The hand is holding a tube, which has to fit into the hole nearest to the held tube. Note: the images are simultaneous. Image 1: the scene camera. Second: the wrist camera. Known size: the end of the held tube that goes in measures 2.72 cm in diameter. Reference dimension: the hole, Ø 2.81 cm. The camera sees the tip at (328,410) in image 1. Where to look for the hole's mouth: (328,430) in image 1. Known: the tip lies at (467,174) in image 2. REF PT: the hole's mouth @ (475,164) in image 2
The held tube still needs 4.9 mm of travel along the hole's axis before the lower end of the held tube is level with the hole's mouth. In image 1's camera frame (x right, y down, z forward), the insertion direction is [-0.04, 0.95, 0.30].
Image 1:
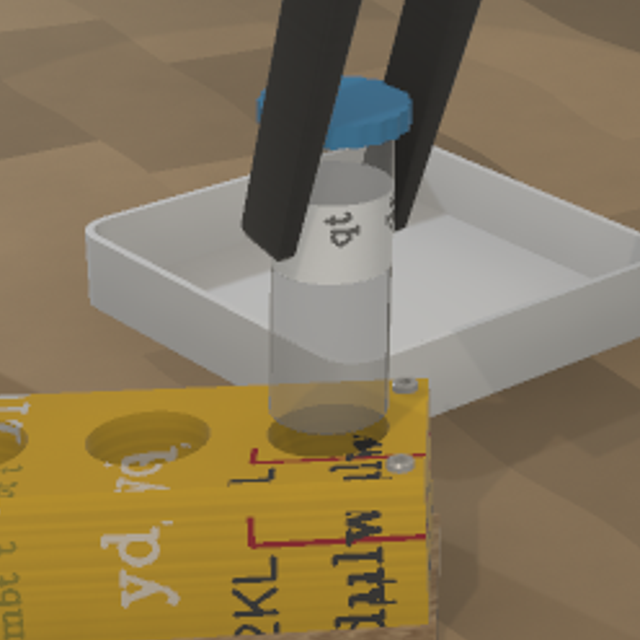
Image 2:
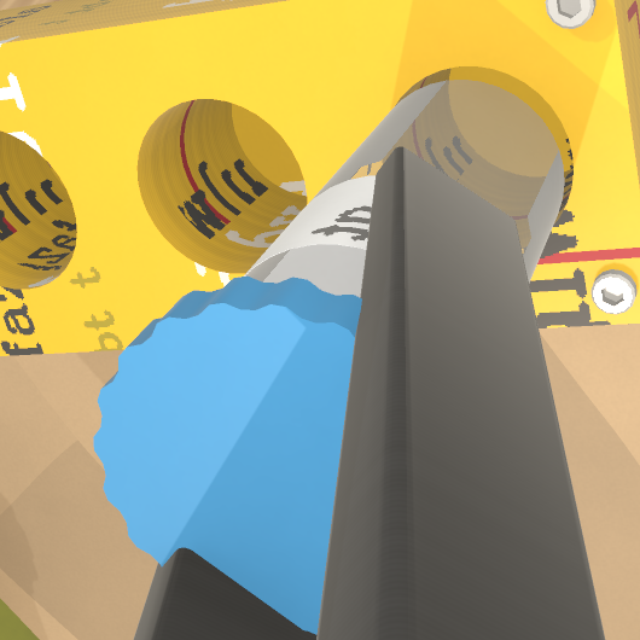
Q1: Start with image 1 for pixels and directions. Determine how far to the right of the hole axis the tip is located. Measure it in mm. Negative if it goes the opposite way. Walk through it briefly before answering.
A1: Tip at (328,410), hole at (328,430)
Gap along the axis ≈ 4.9 mm
Pushed straight in, it lands at (329,429)
Its miss has a component of 1.1 px to the right
Scale that way ≈ 4.39 px/mm
Offset = 1.1 / 4.39 = 0.3 mm
Answer: 0.3
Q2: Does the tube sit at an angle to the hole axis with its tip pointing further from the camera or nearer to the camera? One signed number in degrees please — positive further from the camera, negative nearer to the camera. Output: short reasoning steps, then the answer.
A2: Tip at (328,410)
50 mm back along its center line: (332,212)
If it were straight, that would be at (320,211)
The difference has a component of 1.4 px nearer to the camera
At about 1.63 px/mm, that's 1.4 / 1.63 = 0.9 mm
Its back end leans asin(0.9 / 50) = 1° that way, so its tip points further from the camera
Answer: 1
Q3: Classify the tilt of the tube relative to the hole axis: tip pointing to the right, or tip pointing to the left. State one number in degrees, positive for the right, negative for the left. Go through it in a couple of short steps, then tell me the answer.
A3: Tip at (328,410)
50 mm back along its center line: (332,212)
If it were straight, that would be at (320,211)
The difference has a component of 12.0 px to the right
At about 4.5 px/mm, that's 12.0 / 4.5 = 2.7 mm
Its back end leans asin(2.7 / 50) = 3° that way, so its tip points to the left
Answer: -3
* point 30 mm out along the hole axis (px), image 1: (323,312)
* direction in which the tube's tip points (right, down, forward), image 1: [-0.09, 0.95, 0.31]
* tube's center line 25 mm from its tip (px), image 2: (423,244)
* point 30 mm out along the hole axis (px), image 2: (410,245)
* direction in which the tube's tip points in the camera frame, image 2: [0.23, -0.45, 0.86]
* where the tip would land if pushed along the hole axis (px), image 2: (476,162)
